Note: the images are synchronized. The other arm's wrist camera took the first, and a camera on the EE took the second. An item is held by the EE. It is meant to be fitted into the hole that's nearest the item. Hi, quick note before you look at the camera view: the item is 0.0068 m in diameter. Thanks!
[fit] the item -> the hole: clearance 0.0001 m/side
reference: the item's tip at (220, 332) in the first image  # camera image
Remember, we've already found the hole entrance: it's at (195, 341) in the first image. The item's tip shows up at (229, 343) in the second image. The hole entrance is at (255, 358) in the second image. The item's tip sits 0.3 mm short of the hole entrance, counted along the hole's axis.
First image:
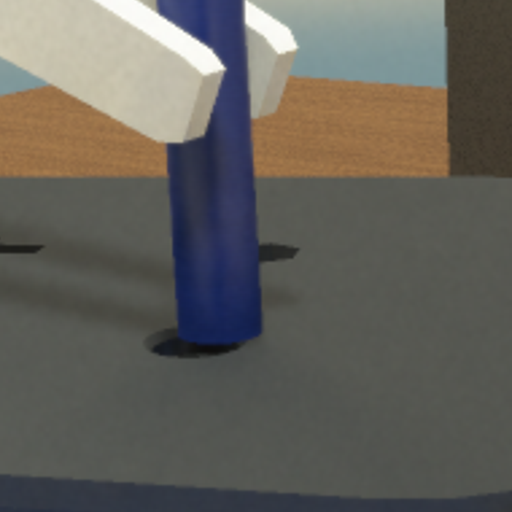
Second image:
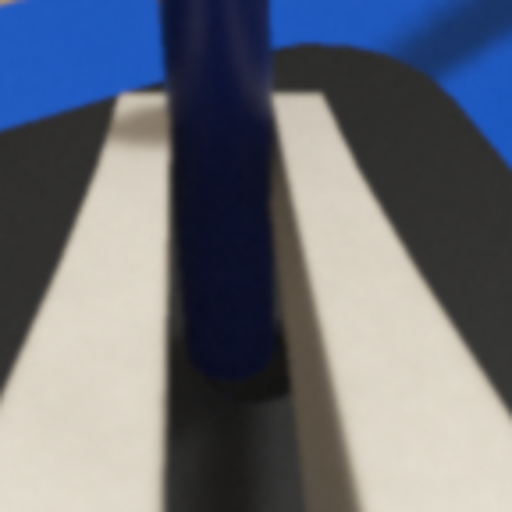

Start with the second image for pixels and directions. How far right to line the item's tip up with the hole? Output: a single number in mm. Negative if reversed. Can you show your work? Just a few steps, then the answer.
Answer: Tip at (229, 343), hole at (255, 358)
Gap along the axis ≈ 0.3 mm
Pushed straight in, it lands at (229, 346)
Its miss has a component of 26.2 px left
Scale that way ≈ 13.21 px/mm
Offset = 26.2 / 13.21 = 2.0 mm
=> 2.0

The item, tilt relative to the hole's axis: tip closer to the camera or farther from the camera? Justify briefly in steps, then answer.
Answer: If it were straight, the item would be seen about 38° from end-on
It's seen about 36° from end-on
Its top leans 38 - 36 = 2° closer to the camera, so its tip points farther from the camera
=> Farther

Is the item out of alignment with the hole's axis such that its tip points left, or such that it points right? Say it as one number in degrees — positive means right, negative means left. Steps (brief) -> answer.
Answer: Tip at (229, 343)
30 mm back along its center line: (216, 59)
If it were straight, that would be at (235, 46)
The difference has a component of 18.1 px left
At about 15.99 px/mm, that's 18.1 / 15.99 = 1.1 mm
Its top leans asin(1.1 / 30) = 2° that way, so its tip points right
=> 2

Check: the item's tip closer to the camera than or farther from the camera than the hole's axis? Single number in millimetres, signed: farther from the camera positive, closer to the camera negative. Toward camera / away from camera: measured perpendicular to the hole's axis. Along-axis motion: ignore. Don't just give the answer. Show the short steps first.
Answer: The second image: tip at (229, 343), hole at (255, 358)
The first image: tip at (220, 332), hole at (195, 341)
Let g be the gap along the axis, d the offset away from the second image's camera, and s the offset to the right in the second image
s ≈ -2.0 mm
In the second image it looks 1.0 mm out along the axis: 0.61 g + 0.79 d + 0.01 s = 1.0
In the first image it looks 0.6 mm out along the axis: 0.95 g - 0.21 d - 0.23 s = 0.6
Solving: g = 0.4 mm, d = 1.0 mm
=> 1.0

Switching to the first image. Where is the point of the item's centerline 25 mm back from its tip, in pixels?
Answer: (201, 21)

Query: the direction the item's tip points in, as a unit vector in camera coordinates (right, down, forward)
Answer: [0.07, 0.98, 0.16]

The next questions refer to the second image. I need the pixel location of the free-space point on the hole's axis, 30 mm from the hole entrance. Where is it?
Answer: (266, 61)

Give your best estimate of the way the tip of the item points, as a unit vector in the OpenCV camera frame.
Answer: [0.06, 0.68, 0.73]

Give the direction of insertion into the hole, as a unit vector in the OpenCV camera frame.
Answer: [0.02, 0.70, 0.71]

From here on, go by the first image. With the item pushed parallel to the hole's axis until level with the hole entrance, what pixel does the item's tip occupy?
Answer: (220, 336)

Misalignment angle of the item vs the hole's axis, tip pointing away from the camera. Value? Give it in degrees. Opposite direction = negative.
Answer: -3
